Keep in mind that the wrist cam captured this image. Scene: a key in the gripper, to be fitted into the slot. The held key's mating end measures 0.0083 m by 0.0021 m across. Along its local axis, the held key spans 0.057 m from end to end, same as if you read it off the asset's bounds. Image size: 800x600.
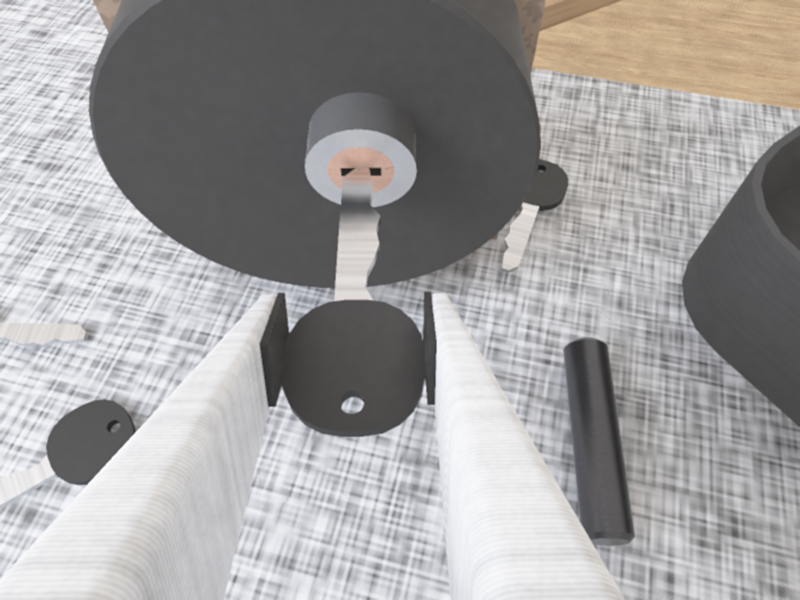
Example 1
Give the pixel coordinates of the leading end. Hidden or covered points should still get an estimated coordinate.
(363, 170)

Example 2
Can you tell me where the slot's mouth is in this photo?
(361, 171)

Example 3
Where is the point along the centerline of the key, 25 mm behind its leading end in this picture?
(358, 269)

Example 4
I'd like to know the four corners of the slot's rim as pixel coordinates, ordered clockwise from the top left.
(340, 167), (381, 167), (381, 175), (341, 176)

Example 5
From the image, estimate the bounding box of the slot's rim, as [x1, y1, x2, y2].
[340, 167, 381, 176]

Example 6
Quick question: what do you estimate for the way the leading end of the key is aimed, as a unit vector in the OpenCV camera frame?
[-0.01, -0.86, 0.51]

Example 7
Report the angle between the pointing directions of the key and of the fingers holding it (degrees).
31

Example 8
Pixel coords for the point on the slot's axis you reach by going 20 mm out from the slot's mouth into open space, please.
(358, 247)

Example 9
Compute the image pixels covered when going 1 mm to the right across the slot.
4.7

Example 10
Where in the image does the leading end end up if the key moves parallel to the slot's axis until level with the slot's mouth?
(363, 170)

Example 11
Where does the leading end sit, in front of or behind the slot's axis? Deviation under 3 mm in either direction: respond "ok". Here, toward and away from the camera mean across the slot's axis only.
ok

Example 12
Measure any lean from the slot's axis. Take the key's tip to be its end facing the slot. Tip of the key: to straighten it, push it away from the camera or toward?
Away

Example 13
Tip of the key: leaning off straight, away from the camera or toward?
Toward

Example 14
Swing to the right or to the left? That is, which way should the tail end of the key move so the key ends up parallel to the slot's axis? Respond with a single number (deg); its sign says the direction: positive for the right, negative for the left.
+1
